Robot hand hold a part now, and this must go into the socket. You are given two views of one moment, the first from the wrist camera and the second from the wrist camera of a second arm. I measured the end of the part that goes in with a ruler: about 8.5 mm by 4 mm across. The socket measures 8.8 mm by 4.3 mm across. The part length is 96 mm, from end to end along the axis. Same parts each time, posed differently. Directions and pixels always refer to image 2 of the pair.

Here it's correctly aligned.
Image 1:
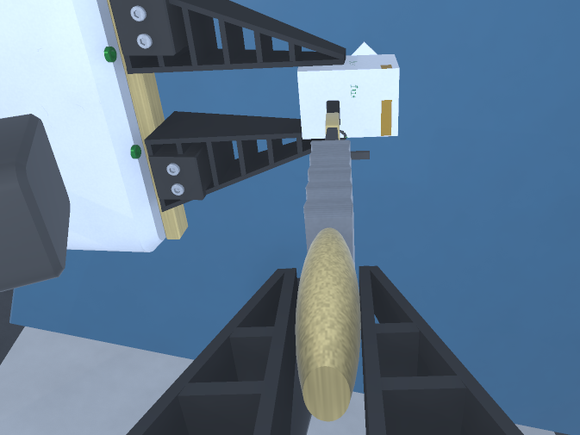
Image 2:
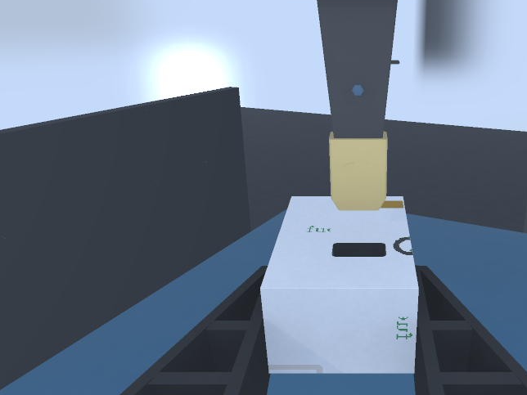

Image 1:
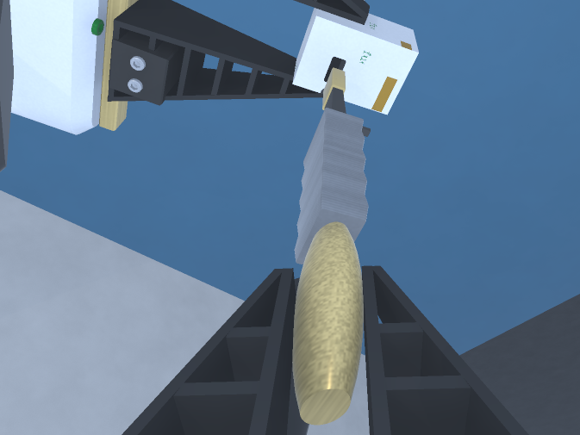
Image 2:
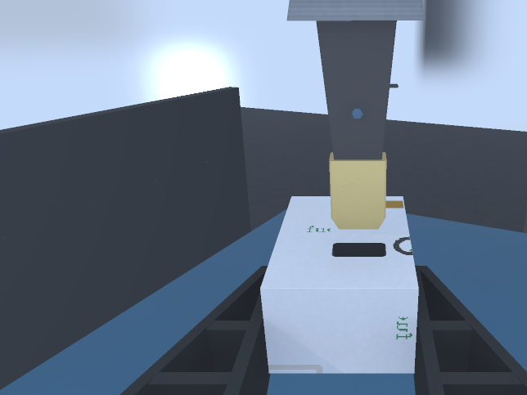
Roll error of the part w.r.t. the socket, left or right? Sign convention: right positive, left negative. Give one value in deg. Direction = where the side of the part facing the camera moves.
0.0

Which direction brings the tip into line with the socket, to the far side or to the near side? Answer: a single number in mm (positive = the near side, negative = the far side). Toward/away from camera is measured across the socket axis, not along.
-0.1

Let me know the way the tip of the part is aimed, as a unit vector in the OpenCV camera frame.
[0.00, 0.92, 0.39]

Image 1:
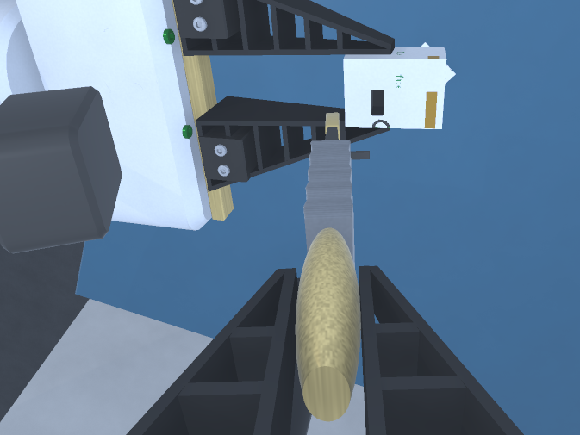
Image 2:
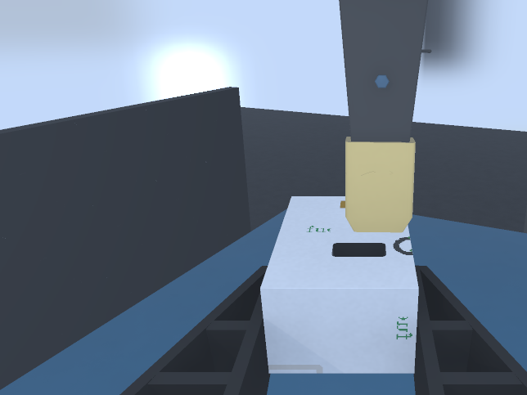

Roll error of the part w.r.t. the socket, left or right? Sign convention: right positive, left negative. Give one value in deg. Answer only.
0.0

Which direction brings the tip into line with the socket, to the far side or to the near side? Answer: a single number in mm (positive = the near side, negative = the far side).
-12.8

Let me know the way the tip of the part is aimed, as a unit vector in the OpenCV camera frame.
[-0.01, 0.97, 0.26]

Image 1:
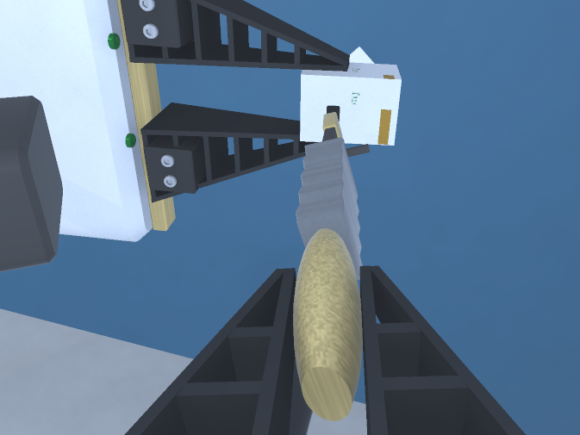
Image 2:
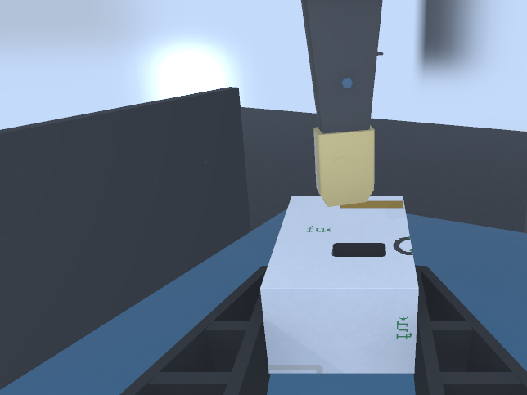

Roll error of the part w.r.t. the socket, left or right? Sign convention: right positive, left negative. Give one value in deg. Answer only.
16.8

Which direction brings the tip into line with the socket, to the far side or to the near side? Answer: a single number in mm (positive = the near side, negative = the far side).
0.2

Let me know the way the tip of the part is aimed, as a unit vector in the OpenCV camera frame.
[0.00, 0.92, 0.39]
